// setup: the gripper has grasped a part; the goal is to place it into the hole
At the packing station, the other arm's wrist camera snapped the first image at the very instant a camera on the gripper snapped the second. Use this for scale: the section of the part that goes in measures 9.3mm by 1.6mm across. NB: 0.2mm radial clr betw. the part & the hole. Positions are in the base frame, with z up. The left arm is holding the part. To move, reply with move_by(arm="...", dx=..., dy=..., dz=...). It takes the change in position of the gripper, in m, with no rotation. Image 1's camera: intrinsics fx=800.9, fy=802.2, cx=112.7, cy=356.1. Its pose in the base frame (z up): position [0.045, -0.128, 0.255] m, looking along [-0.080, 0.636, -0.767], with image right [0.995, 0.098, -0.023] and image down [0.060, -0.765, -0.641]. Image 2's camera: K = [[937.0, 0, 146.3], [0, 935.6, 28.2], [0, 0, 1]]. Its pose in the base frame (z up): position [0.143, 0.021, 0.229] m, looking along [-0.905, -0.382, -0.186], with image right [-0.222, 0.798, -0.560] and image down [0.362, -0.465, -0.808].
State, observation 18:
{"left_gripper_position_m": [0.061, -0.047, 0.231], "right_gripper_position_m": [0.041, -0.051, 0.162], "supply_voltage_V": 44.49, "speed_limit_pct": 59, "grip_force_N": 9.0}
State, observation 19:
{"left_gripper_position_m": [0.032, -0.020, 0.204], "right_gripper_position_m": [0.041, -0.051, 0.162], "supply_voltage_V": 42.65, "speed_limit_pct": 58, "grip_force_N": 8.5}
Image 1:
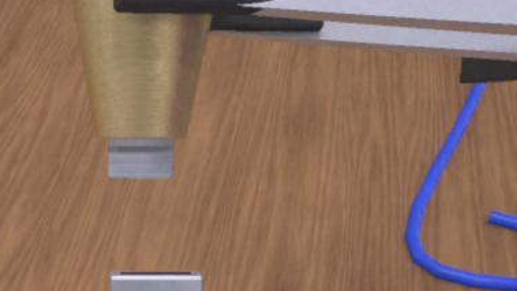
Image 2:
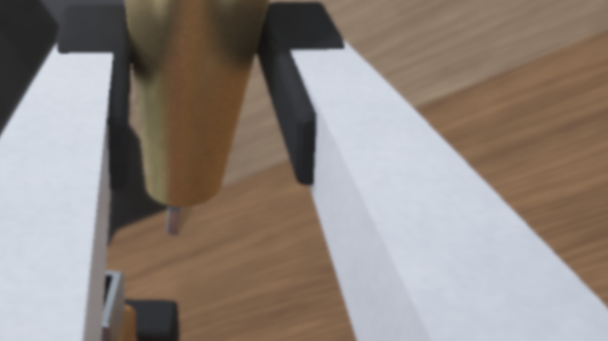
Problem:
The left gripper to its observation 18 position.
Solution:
move_by(arm="left", dx=0.029, dy=-0.027, dz=0.027)
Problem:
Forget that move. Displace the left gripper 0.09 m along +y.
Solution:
move_by(arm="left", dx=0.000, dy=0.090, dz=0.000)
